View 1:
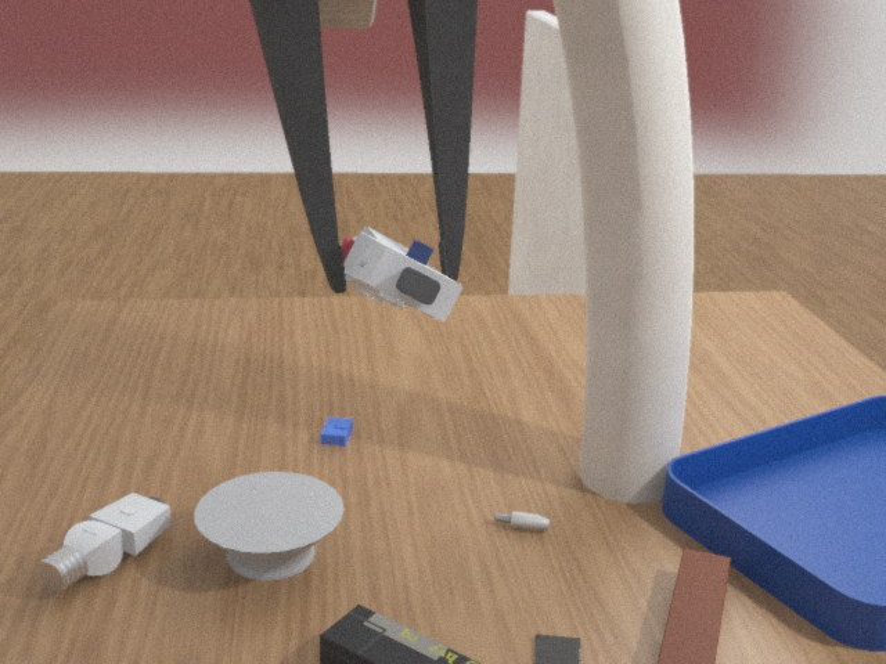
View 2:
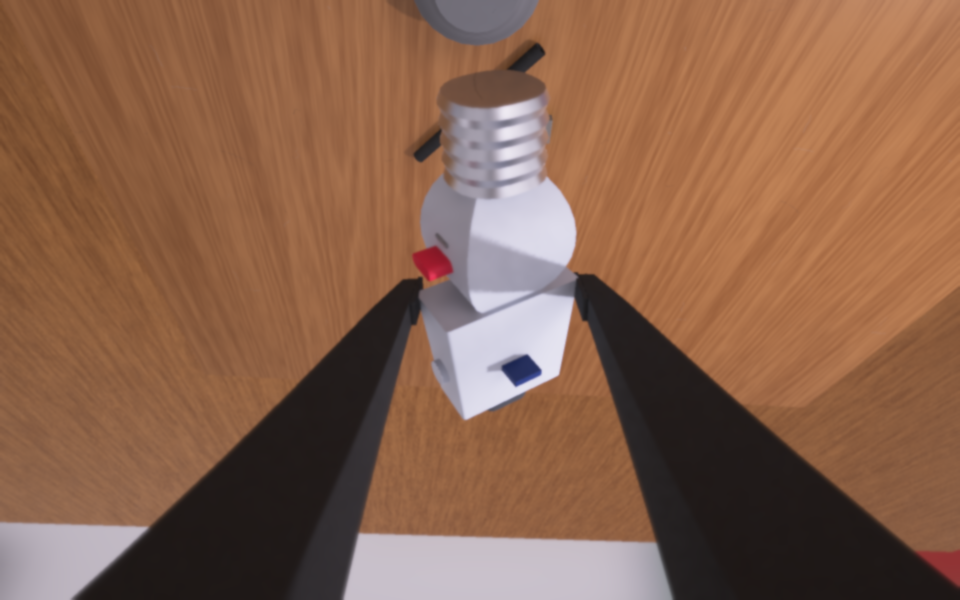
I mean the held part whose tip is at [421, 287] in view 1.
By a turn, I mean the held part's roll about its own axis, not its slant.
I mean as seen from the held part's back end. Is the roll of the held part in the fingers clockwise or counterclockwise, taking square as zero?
counterclockwise
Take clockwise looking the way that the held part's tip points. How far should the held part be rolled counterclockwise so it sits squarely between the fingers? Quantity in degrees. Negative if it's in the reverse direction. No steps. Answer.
-30.1
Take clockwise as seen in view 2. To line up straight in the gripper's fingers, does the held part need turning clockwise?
yes
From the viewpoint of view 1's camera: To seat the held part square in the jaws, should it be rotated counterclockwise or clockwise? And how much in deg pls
counterclockwise, 30.1°
